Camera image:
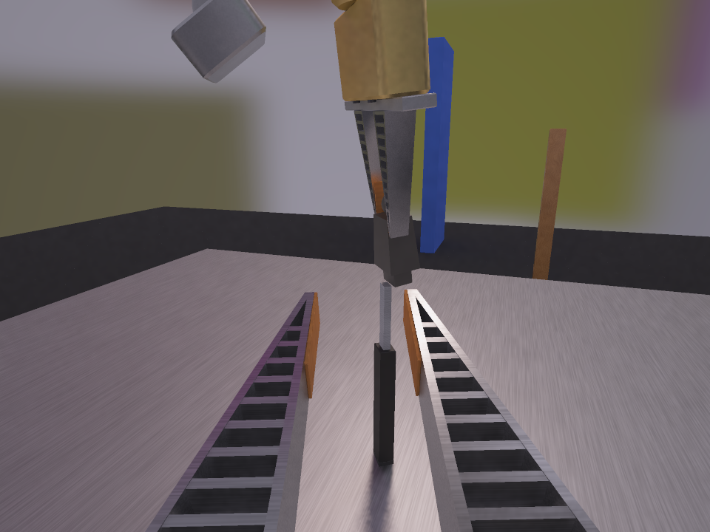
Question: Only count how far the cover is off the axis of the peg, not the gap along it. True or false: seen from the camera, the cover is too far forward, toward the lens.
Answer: False

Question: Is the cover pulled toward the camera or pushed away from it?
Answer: pushed

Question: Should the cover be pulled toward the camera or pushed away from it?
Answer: pulled

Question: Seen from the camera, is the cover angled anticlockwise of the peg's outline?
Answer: Yes

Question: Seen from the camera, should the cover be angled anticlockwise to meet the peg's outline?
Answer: No

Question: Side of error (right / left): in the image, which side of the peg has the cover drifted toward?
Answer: Right

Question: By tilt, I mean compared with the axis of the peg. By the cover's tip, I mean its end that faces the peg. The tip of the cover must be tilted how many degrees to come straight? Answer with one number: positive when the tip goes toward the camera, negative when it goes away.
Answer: +6°

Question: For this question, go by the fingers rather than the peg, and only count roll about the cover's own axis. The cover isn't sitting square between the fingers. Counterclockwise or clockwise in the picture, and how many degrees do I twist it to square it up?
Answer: Clockwise, 8°

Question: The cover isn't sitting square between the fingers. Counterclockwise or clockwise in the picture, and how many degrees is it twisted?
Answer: Counterclockwise, 8°

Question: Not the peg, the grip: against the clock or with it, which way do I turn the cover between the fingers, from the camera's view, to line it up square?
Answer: with

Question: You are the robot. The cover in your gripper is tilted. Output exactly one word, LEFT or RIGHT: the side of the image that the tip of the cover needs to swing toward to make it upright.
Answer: LEFT

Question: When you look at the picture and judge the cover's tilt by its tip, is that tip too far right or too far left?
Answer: The tip is too far right.

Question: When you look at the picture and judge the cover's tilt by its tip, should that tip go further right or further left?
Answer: The tip should go further left.
